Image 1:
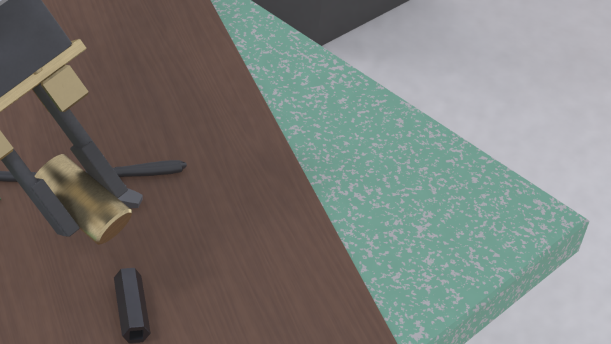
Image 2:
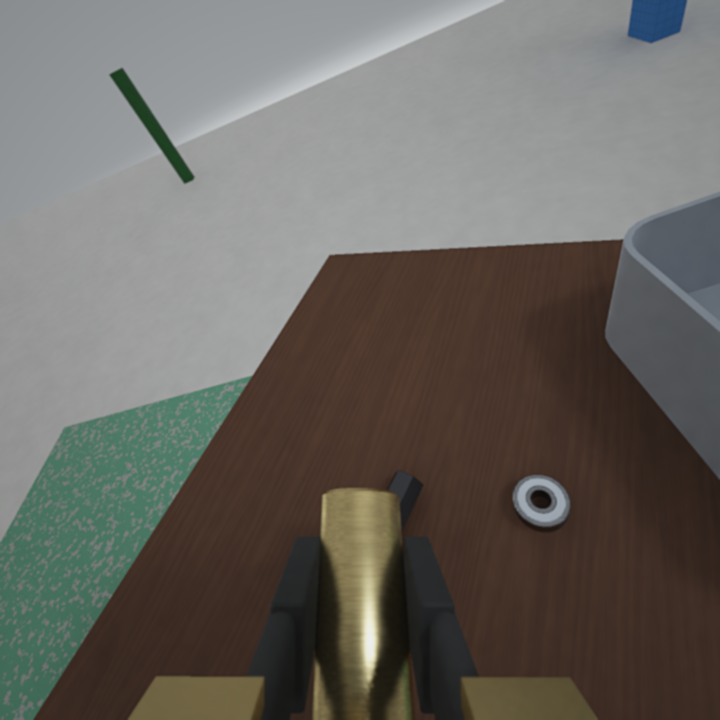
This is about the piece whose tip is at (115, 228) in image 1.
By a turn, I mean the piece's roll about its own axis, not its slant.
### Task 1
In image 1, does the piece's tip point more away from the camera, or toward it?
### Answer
toward
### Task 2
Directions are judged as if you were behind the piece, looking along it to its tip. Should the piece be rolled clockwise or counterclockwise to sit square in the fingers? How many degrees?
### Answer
counterclockwise, 6 degrees
